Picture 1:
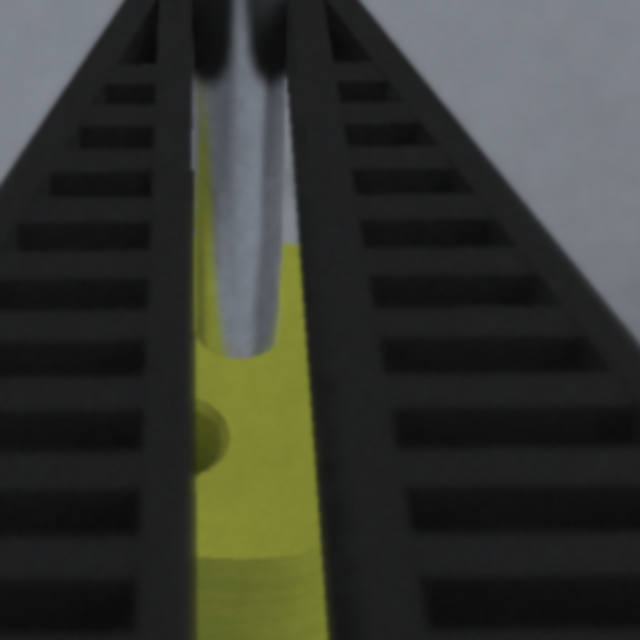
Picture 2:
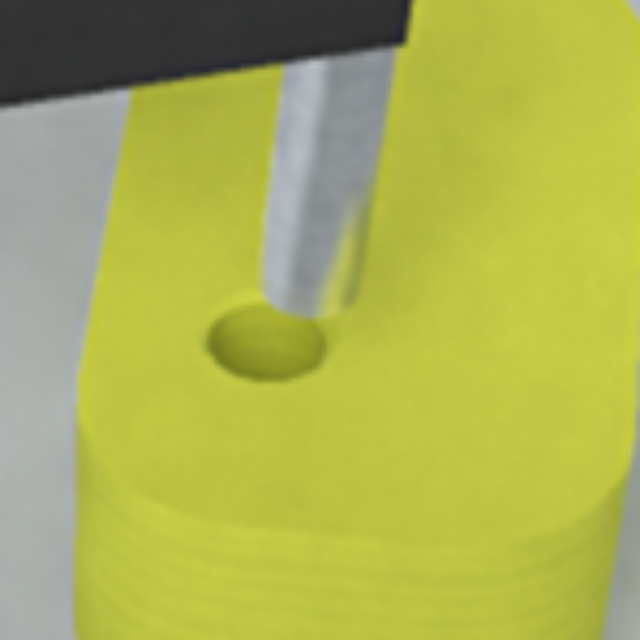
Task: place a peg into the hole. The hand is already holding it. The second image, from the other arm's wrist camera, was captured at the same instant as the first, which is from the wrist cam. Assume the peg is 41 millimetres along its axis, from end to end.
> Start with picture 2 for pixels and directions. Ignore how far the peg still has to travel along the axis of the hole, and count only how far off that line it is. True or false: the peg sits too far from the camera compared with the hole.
False
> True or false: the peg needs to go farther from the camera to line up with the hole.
True
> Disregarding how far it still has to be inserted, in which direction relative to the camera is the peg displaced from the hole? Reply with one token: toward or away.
toward
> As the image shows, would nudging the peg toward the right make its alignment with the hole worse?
Yes
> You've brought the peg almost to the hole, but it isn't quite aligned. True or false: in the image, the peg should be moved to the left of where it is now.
True
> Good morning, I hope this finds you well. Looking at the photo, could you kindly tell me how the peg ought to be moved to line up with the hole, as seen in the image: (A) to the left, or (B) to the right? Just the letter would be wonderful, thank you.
A
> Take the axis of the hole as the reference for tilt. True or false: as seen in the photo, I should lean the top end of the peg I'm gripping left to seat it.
True
